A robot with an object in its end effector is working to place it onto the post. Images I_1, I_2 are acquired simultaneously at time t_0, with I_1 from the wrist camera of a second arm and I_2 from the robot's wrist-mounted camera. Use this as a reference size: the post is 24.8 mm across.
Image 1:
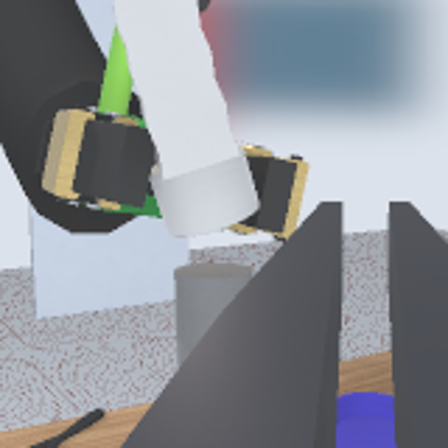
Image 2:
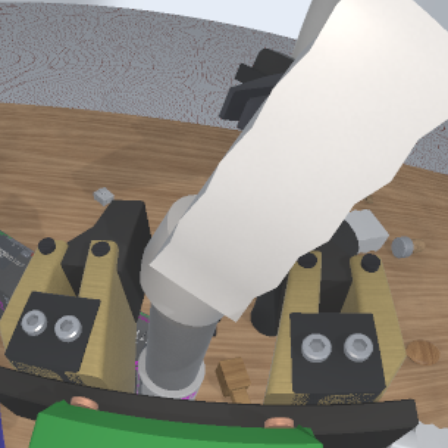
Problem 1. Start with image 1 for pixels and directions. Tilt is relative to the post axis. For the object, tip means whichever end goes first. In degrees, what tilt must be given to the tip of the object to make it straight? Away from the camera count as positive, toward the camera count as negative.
-7°

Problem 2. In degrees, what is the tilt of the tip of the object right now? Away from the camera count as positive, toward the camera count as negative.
+7°

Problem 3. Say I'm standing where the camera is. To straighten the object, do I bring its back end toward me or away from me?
Away

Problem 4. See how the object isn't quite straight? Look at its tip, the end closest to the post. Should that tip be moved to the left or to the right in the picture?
Left

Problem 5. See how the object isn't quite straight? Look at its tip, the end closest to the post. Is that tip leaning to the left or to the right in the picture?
Right

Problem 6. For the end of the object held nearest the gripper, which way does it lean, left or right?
left

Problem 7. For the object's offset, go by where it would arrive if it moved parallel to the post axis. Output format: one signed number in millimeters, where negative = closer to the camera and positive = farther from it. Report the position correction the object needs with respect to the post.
-5.5

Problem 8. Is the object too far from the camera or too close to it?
Too far from the camera, by 5.5 mm.
